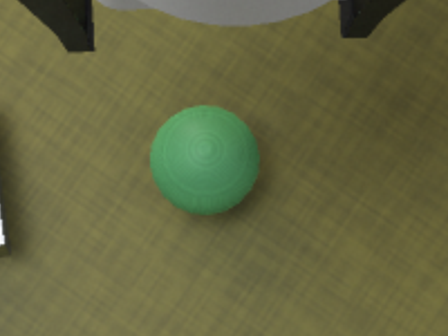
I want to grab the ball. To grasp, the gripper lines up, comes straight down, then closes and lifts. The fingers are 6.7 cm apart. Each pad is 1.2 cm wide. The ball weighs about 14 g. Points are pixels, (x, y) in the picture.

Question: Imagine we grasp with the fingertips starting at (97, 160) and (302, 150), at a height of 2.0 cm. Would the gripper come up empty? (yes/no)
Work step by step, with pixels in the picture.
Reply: Way in: clear.
The fingers overlap it by 1.5 cm from their tips.
Width at the pads: 3.5 cm
Once gripped, the pads press on it about 10° from head-on.
Weight: about 14 g
Center of mass: (204, 160), 0.1 cm horizontally from the middle of where it's gripped
The pads can hold that.
Answer: no
